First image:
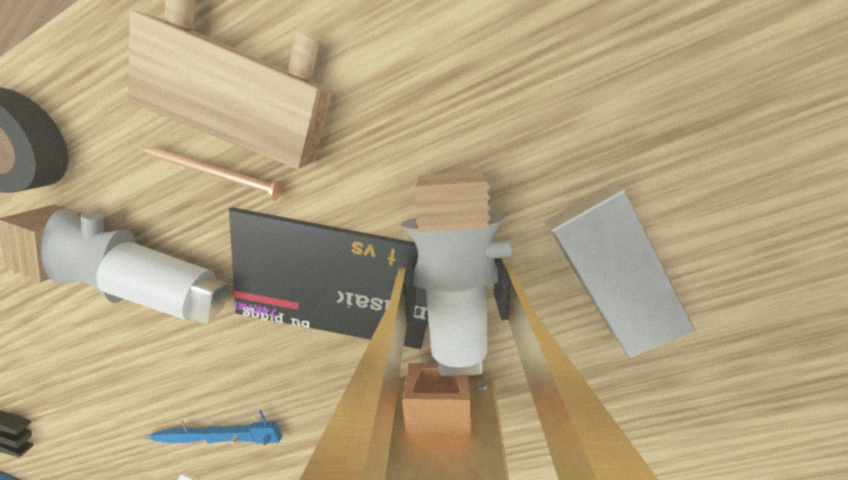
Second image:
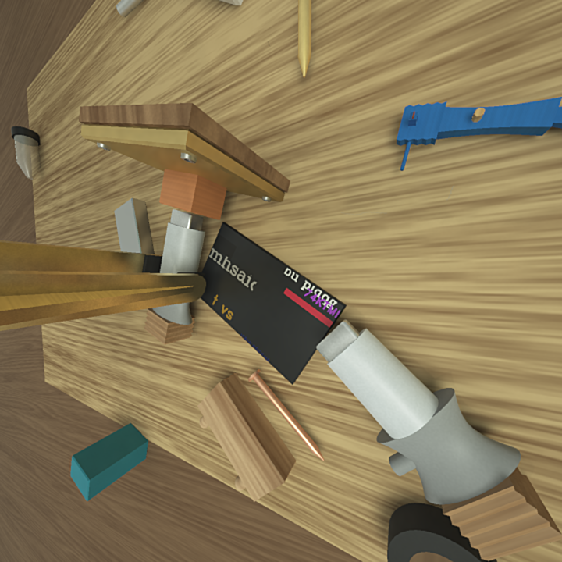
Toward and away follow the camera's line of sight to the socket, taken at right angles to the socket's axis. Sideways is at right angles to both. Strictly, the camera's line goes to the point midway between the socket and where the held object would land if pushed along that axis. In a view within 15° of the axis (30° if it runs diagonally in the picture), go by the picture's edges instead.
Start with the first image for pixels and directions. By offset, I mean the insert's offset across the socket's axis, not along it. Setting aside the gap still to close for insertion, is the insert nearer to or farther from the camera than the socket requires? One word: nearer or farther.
farther
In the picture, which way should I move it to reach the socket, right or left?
left
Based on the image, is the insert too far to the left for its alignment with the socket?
No
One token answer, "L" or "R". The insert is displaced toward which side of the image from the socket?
R
